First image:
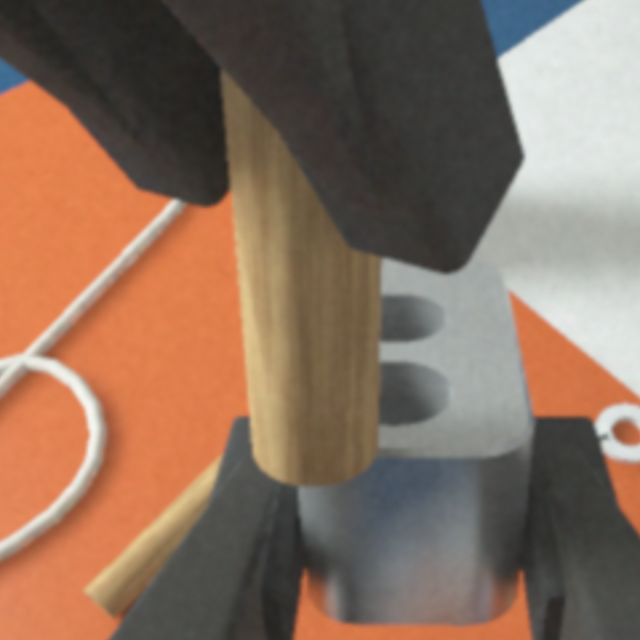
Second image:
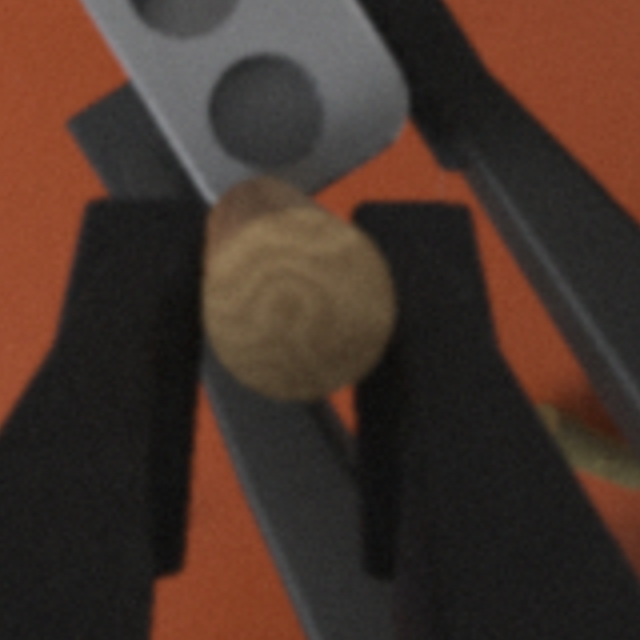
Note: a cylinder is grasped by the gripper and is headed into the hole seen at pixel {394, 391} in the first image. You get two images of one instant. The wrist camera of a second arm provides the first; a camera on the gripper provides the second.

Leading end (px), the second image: (262, 232)
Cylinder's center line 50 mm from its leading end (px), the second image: (289, 285)
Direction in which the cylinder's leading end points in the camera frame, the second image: [-0.05, 0.01, 1.00]
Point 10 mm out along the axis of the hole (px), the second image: (265, 108)

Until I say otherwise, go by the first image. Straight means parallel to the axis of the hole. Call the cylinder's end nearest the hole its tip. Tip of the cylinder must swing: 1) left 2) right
2
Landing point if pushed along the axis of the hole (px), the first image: (316, 452)
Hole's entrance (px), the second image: (266, 111)

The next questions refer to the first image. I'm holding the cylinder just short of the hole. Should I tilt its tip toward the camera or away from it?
Toward the camera.

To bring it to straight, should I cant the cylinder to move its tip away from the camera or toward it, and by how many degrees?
Tip toward the camera, 2°
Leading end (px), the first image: (316, 445)
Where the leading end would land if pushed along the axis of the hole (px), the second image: (262, 231)
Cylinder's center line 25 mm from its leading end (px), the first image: (308, 215)

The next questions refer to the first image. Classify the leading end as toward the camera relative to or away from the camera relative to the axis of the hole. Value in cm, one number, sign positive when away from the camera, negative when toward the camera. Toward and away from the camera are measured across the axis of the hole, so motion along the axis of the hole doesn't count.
-1.1

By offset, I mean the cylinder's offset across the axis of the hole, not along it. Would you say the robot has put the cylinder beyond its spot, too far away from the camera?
No
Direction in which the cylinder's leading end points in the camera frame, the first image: [-0.03, 0.82, 0.56]
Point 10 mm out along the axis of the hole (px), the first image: (393, 313)

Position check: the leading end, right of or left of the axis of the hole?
Left

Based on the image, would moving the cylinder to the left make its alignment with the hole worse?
Yes
